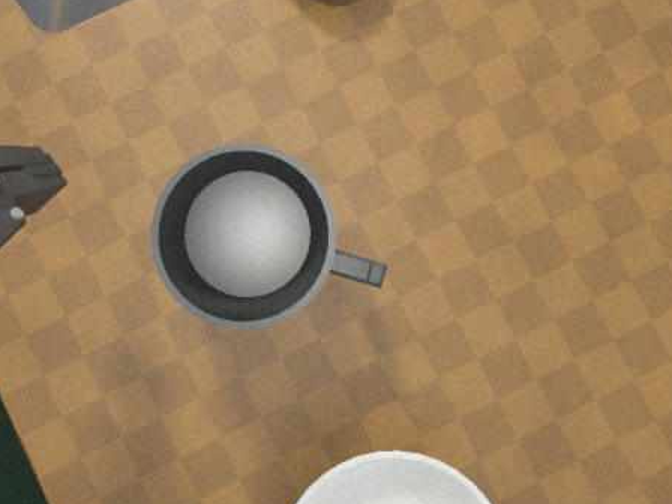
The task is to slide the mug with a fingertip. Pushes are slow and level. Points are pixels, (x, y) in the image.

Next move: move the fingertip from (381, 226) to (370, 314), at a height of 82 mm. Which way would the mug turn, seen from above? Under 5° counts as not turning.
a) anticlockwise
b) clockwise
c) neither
b

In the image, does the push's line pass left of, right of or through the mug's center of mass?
Right of it

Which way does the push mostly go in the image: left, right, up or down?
down
